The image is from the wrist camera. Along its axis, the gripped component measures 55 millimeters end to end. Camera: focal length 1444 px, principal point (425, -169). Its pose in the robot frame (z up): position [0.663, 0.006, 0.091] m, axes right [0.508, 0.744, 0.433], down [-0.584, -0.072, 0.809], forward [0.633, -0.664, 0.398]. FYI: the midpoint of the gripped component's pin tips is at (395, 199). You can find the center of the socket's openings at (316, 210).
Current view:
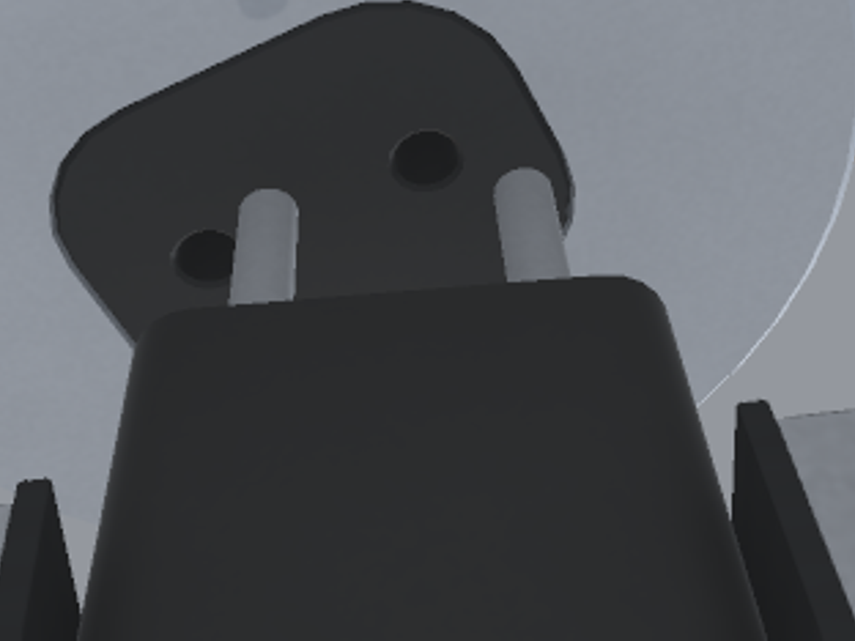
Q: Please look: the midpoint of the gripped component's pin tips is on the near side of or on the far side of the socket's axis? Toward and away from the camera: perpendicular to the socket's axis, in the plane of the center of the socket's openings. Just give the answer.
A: Near side
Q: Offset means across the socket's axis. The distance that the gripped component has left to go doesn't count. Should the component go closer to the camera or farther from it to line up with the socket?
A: Farther
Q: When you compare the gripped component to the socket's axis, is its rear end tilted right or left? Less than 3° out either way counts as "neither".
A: neither
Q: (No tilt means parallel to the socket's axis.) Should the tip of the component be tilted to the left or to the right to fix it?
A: The tip should be tilted to the left.
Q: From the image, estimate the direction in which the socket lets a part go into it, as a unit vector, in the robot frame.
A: [0.77, -0.64, 0.00]
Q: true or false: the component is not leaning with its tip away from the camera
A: false
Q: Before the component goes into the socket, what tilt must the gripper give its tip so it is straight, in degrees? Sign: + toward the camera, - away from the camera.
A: +3°
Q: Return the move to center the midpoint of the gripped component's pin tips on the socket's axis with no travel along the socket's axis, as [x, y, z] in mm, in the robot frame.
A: [-4.4, -5.3, 0.4]
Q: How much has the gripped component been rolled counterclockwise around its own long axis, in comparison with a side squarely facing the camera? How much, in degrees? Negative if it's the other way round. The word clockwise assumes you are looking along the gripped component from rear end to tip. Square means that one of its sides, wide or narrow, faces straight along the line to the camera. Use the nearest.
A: 1
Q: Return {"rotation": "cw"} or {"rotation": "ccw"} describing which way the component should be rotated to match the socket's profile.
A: {"rotation": "ccw"}
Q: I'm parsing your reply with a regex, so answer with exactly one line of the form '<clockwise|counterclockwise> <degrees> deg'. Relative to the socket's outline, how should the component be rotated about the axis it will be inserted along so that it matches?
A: counterclockwise 23 deg
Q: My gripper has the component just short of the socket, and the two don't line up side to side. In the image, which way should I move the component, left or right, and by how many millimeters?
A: Left, 6.1 mm
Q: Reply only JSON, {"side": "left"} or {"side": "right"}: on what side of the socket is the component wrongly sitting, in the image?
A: {"side": "right"}
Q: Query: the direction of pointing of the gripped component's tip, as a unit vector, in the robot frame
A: [0.78, -0.63, 0.05]
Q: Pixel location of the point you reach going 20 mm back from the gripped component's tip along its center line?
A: (406, 392)
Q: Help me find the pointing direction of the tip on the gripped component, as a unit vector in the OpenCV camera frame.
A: [-0.05, -0.36, 0.93]
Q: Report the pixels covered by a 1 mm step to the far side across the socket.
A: 10.4
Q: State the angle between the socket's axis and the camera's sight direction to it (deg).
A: 38
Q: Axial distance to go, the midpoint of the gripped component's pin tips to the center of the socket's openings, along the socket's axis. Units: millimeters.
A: 3.4 mm
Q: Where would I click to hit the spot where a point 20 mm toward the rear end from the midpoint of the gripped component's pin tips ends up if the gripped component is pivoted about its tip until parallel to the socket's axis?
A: (417, 402)
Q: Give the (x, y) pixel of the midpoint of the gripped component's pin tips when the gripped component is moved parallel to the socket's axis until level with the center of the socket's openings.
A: (393, 171)
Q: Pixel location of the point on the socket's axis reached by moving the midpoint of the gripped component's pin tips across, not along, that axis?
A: (317, 239)
